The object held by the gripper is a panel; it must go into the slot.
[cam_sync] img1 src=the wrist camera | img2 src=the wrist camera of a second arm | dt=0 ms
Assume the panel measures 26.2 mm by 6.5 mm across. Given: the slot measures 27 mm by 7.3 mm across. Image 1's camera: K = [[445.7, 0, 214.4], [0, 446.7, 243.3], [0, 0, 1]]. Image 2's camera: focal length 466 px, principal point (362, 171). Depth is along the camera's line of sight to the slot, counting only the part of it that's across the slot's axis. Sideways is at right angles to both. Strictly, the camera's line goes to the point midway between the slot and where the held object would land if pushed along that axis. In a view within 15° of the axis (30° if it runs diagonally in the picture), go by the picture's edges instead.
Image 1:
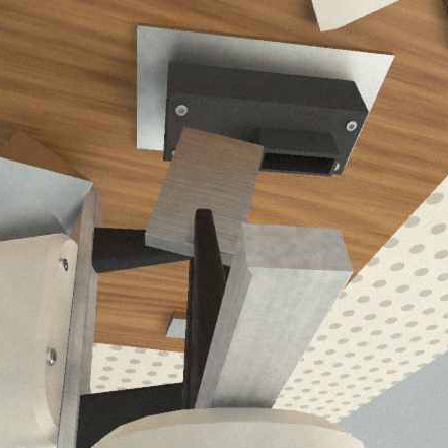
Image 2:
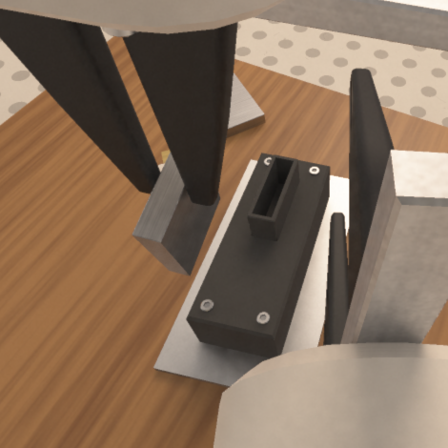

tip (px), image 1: (222, 143)
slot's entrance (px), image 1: (297, 163)
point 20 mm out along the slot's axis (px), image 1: (307, 200)
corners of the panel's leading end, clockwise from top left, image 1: (184, 126), (263, 145), (259, 159), (183, 140)
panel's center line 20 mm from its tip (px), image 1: (209, 189)
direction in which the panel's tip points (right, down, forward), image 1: [0.21, -0.82, 0.53]
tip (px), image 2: (195, 233)
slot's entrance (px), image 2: (273, 185)
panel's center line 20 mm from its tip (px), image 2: (185, 214)
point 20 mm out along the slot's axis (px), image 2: (268, 150)
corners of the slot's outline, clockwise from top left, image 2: (275, 157), (293, 160), (271, 217), (251, 213)
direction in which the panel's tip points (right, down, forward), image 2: [-0.18, 0.38, 0.91]
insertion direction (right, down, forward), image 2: [-0.06, 0.62, 0.78]
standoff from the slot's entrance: 11.0 mm
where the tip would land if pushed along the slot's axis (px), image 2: (203, 250)
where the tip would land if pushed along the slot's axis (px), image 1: (220, 123)
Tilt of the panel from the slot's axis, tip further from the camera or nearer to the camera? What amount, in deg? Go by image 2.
further, 17°
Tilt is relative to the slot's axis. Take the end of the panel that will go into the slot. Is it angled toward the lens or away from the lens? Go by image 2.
Away from the lens
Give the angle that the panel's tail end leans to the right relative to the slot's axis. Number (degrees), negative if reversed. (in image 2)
1
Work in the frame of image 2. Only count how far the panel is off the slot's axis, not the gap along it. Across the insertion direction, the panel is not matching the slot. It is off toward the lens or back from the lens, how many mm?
Toward the lens, 18.8 mm.
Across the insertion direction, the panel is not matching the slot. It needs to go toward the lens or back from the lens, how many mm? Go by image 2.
Back from the lens, 18.8 mm.
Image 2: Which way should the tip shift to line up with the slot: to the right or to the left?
right
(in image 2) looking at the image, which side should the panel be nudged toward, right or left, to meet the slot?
right
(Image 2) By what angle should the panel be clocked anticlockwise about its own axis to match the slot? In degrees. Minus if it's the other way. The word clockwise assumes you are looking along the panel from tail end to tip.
0
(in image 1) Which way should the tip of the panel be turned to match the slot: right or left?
Left
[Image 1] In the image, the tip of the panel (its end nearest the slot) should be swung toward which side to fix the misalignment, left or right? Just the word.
left
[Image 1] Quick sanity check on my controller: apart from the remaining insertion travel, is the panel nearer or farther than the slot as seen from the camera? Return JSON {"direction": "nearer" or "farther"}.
{"direction": "nearer"}
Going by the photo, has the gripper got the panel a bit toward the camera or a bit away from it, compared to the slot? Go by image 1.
A bit toward the camera, 24.4 mm.
